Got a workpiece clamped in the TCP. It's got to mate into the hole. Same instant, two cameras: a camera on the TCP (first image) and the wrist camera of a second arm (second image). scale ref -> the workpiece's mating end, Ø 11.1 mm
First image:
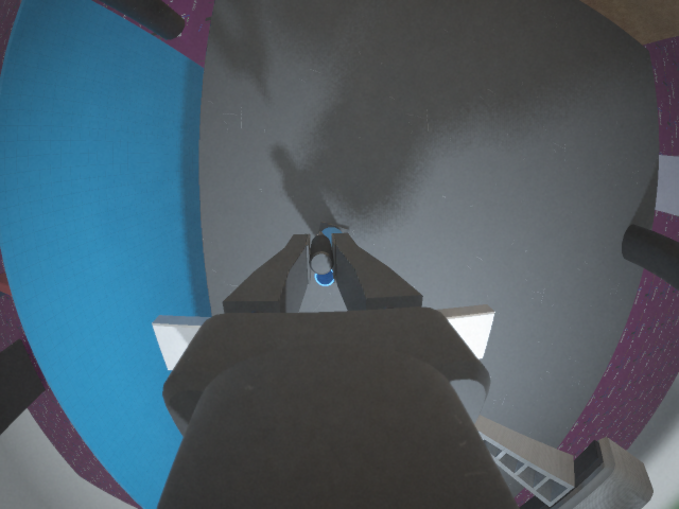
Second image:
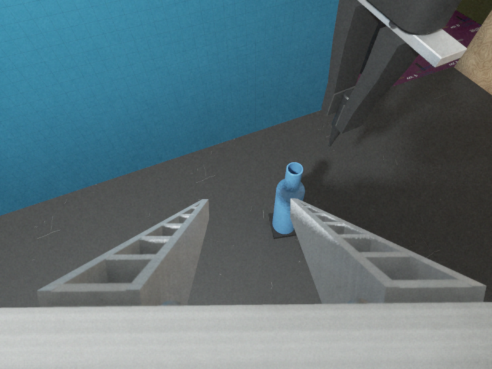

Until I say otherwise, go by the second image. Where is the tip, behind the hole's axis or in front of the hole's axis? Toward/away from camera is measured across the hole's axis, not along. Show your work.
The second image: tip at (329, 145), hole at (294, 168)
The first image: tip at (320, 232), hole at (324, 276)
Let g be the gap along the axis, d the offset away from the second image's camera, and s the offset to the right in the second image
s ≈ 27.5 mm
In the second image it looks 28.9 mm out along the axis: 0.6 g + 0.8 d - 0.06 s = 28.9
In the first image it looks -31.1 mm out along the axis: 0.36 g - 0.51 d - 0.78 s = -31.1
Solving: g = 13.2 mm, d = 28.3 mm
=> behind
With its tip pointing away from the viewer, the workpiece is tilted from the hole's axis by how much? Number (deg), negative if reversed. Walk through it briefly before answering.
If it were straight, the workpiece would be seen about 43° from end-on
It's seen about 39° from end-on
Its back end leans 43 - 39 = 4° toward the viewer, so its tip points away from the viewer
=> 4
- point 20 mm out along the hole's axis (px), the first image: (323, 285)
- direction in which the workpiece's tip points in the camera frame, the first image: [-0.07, -0.29, 0.95]
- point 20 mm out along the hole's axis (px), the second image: (297, 156)
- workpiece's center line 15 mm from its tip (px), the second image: (333, 136)
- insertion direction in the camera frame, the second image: [0.03, 0.55, 0.84]
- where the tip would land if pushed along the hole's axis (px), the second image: (326, 154)
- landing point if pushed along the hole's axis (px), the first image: (322, 229)
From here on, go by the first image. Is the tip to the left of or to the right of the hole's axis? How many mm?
11.4 mm left
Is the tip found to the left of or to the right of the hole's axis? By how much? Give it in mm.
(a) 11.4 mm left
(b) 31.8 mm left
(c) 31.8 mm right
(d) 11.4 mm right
a
